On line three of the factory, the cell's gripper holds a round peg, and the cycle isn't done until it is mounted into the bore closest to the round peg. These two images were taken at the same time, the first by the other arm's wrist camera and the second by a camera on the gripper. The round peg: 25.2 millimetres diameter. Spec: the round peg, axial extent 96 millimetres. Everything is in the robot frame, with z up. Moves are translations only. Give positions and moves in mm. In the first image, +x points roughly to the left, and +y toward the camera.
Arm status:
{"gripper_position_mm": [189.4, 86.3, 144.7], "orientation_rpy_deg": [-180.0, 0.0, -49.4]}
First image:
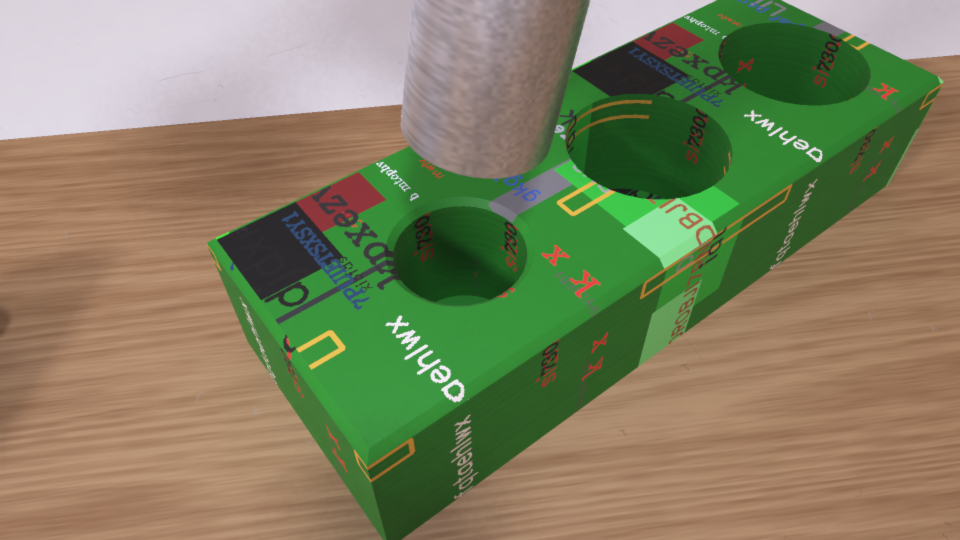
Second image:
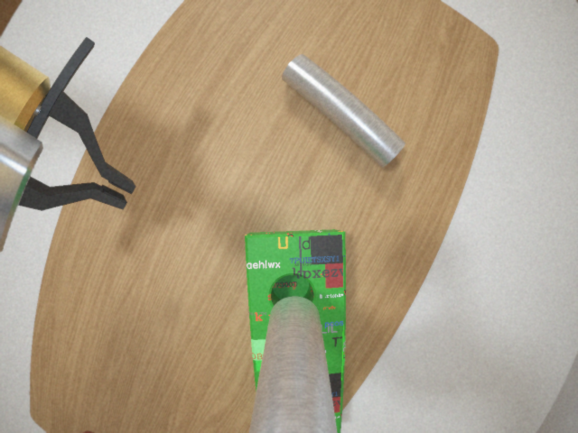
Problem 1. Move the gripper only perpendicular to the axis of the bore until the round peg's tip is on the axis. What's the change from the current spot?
[3.3, 2.7, 0.0]
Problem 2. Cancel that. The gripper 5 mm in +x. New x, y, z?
[194.4, 86.3, 144.7]
